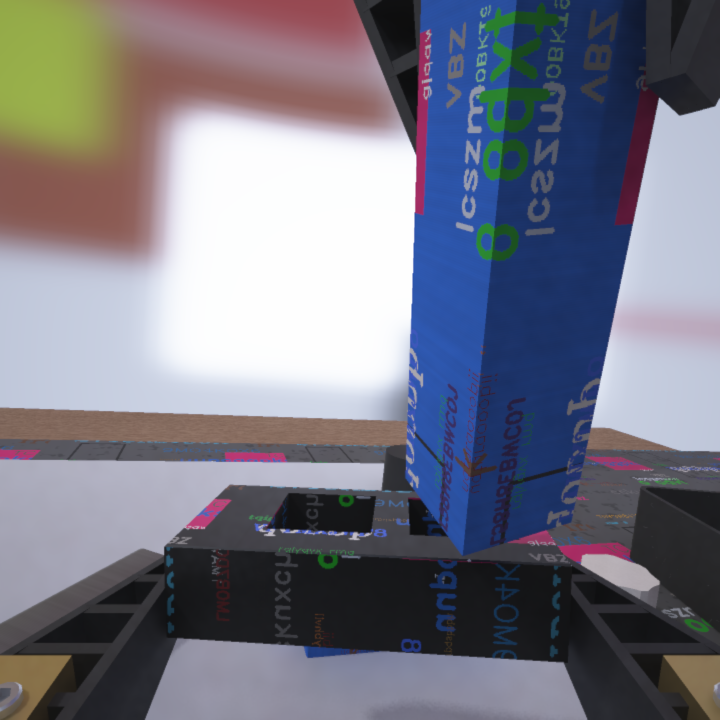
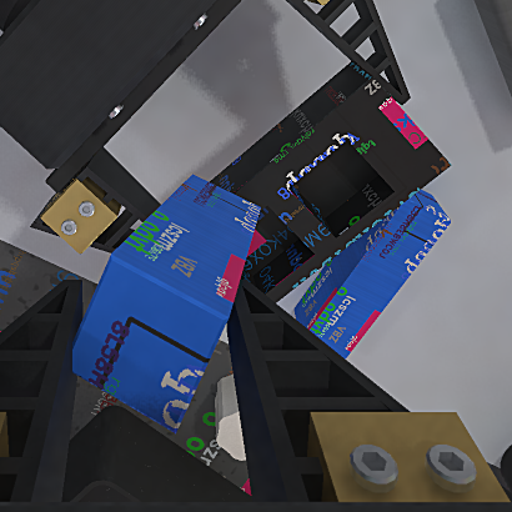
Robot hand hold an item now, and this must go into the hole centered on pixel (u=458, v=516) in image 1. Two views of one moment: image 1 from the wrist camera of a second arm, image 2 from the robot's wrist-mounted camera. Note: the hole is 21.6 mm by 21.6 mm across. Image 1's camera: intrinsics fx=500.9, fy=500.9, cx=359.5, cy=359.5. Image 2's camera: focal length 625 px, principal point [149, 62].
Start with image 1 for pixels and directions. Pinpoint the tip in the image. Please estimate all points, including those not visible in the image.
[482, 501]
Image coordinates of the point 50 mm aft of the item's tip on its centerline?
[517, 194]
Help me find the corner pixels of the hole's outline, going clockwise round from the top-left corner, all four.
[408, 497], [499, 501], [520, 540], [409, 535]
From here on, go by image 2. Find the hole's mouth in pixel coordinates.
[263, 253]
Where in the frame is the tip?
[211, 223]
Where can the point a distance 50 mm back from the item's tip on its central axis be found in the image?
[174, 287]
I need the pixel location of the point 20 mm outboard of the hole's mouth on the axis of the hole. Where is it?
[276, 294]
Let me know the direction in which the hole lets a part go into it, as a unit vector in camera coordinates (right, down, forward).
[0.00, -0.24, 0.97]
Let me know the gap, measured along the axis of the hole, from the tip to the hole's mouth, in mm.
12 mm
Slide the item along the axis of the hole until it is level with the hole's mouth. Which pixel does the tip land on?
[207, 203]
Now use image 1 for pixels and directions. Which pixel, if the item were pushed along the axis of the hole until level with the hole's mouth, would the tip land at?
[480, 568]
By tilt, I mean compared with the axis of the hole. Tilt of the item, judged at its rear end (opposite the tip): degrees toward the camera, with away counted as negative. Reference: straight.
20°
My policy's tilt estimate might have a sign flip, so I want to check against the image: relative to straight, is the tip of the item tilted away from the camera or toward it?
The tip is tilted away from the camera.
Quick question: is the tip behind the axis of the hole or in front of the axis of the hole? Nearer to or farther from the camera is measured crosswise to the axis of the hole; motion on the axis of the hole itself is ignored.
in front
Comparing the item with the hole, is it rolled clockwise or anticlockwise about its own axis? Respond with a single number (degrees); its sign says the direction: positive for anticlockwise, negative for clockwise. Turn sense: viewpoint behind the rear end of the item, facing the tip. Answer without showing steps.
25
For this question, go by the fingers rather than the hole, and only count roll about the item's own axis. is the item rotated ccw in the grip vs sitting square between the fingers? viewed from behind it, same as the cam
no
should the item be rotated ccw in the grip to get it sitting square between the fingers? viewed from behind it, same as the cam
yes
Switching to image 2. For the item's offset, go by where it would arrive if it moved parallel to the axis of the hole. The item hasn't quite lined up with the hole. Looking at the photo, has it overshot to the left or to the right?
It has overshot to the left.
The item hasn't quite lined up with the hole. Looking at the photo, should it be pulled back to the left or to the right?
It should be pulled back to the right.
